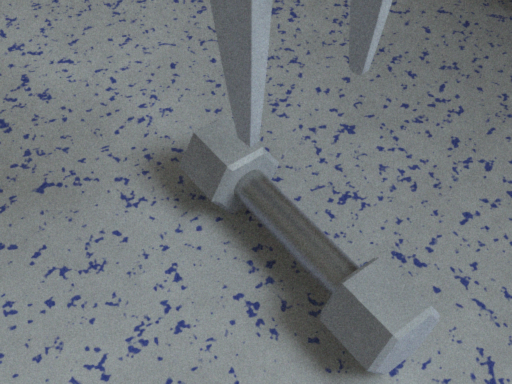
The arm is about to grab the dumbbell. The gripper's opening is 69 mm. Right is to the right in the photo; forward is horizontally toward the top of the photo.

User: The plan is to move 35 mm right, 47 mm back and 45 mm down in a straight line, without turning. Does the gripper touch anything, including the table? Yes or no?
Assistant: No
